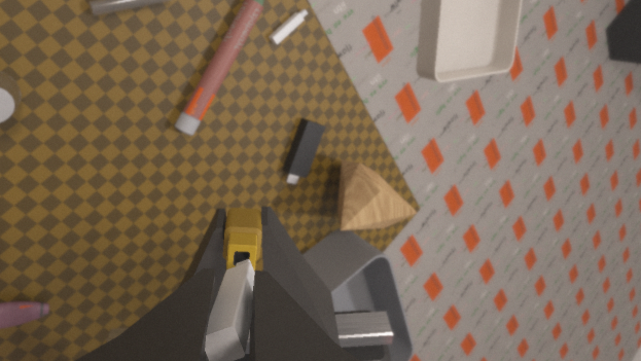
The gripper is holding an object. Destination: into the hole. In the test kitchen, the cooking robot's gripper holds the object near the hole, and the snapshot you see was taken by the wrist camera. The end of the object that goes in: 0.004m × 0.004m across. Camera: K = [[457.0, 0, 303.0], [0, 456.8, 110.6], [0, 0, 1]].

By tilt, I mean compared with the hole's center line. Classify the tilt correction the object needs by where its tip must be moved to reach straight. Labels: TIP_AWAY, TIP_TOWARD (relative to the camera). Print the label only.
TIP_TOWARD

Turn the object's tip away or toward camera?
toward

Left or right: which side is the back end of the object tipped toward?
Left

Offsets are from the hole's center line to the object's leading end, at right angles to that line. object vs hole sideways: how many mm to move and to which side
1 mm, left

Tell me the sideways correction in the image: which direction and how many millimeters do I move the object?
Left, 1 mm

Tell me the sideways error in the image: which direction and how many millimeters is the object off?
Right, 1 mm

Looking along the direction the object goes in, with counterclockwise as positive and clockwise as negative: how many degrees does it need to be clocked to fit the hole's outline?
-26°

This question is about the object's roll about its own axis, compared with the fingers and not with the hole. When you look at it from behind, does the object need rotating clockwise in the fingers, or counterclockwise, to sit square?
clockwise

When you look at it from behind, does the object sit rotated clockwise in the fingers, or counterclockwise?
counterclockwise
